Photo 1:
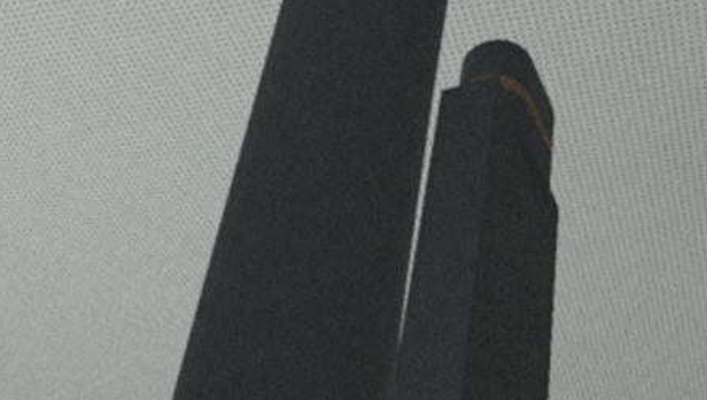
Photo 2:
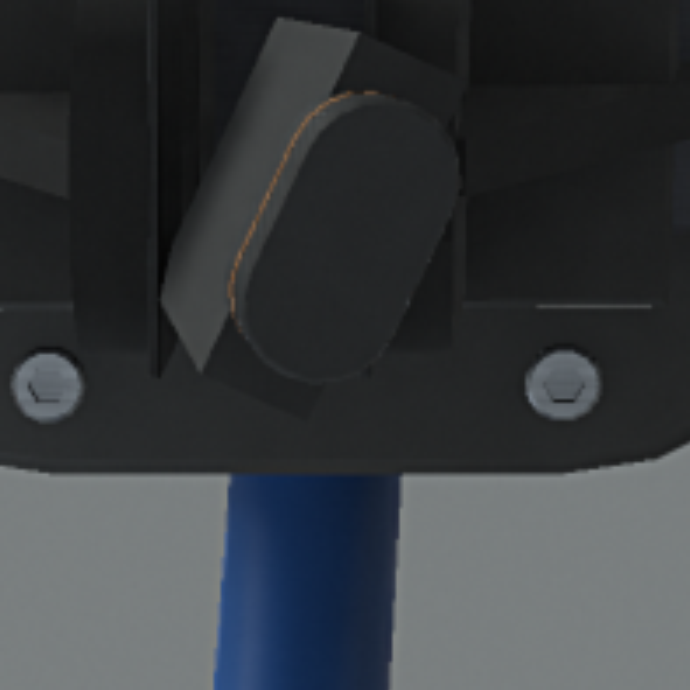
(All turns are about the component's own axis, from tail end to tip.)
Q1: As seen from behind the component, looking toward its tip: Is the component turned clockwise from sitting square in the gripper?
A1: No

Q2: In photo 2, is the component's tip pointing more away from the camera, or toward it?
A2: Toward

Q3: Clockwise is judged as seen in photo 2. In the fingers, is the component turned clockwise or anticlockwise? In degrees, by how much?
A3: Clockwise, 25°

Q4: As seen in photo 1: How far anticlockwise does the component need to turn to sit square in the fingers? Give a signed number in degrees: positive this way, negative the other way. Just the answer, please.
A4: -25
